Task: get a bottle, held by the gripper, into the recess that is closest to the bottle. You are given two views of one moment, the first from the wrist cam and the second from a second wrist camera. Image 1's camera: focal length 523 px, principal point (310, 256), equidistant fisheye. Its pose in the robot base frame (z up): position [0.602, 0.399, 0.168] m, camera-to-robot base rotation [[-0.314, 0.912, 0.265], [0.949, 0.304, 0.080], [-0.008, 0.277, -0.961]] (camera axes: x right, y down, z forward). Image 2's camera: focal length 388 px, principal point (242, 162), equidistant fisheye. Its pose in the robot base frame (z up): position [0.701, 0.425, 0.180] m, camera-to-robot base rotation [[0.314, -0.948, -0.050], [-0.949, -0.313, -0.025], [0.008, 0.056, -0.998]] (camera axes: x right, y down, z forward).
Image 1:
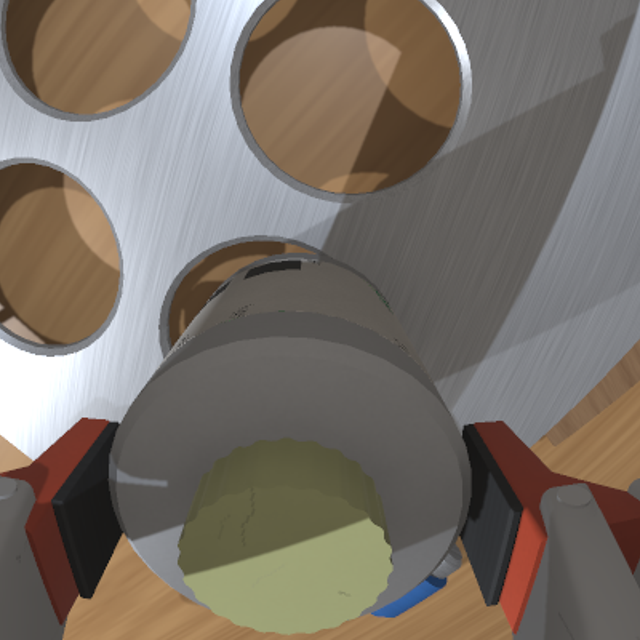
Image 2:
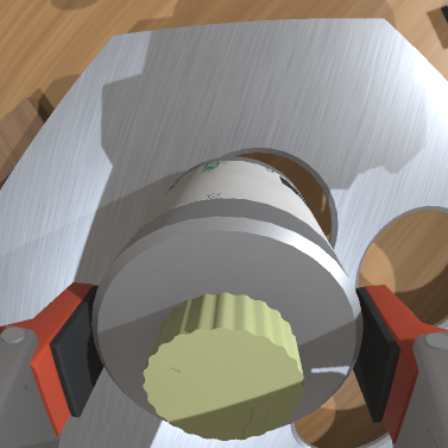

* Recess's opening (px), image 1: (265, 342)
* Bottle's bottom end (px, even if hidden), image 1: (298, 352)
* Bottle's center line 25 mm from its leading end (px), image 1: (295, 388)
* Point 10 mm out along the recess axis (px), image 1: (262, 357)
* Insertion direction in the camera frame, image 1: [0.01, -0.28, 0.96]
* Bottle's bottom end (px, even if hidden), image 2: (233, 231)
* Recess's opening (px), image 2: (258, 229)
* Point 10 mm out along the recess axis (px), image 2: (259, 235)
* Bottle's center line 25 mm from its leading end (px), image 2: (231, 257)
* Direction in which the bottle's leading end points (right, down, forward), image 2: [0.00, -0.17, 0.99]
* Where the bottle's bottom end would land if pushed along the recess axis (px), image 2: (233, 228)
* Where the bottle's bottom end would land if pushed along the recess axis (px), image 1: (298, 344)
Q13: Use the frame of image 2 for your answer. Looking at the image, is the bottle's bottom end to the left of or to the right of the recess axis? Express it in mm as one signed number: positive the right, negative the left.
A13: -9.8
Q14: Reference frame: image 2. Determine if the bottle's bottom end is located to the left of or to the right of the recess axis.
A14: Left
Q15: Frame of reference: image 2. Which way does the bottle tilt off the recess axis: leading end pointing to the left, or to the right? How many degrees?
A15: 0°
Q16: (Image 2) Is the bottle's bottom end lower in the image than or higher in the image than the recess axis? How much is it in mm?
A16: 0.6 mm higher
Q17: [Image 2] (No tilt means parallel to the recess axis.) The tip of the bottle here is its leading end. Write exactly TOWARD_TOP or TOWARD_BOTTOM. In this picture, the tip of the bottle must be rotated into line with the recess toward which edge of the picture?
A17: TOWARD_BOTTOM
